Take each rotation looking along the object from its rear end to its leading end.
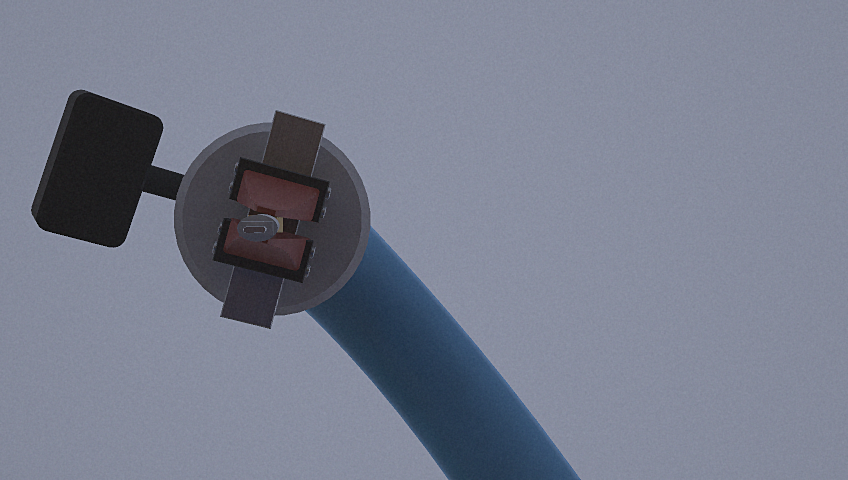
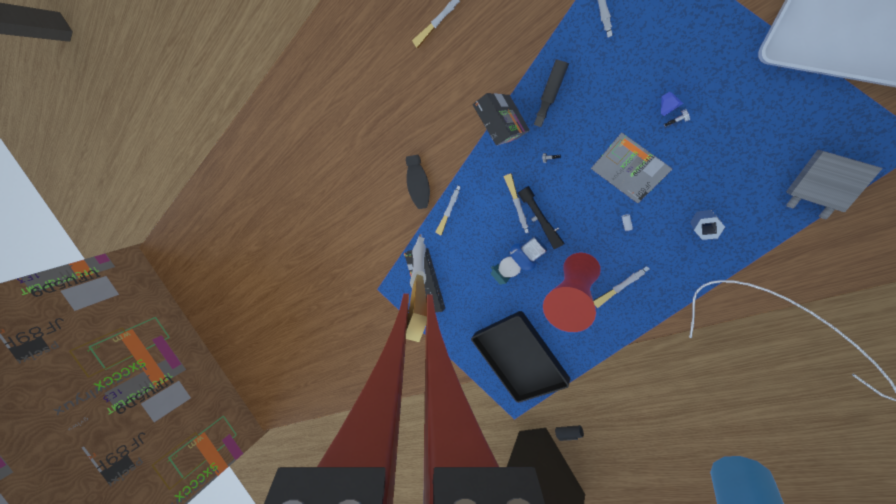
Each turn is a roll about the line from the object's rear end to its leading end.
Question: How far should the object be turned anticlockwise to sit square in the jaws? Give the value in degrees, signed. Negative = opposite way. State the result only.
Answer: 16
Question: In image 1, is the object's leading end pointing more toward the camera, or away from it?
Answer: toward
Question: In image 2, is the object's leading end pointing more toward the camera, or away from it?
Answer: away
